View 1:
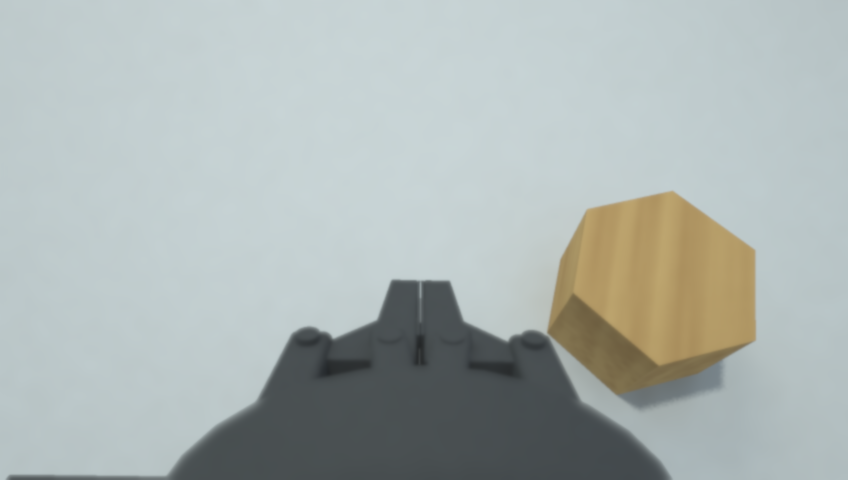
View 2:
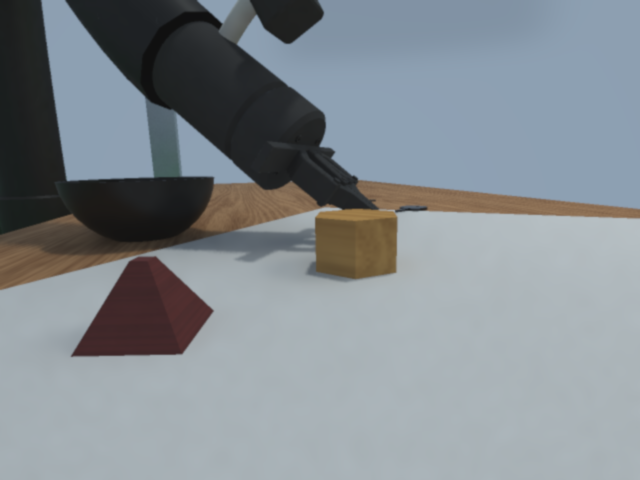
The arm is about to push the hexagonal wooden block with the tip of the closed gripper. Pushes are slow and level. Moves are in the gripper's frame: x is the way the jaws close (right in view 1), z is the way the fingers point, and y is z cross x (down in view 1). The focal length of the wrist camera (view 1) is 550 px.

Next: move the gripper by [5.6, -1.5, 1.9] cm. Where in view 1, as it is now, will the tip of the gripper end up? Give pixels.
[636, 218]

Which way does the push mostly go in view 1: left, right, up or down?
right

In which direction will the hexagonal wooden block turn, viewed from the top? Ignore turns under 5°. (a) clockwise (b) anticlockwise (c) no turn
a

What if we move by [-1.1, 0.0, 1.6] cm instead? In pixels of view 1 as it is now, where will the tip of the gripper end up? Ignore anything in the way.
[378, 273]

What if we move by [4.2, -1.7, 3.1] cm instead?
[572, 197]
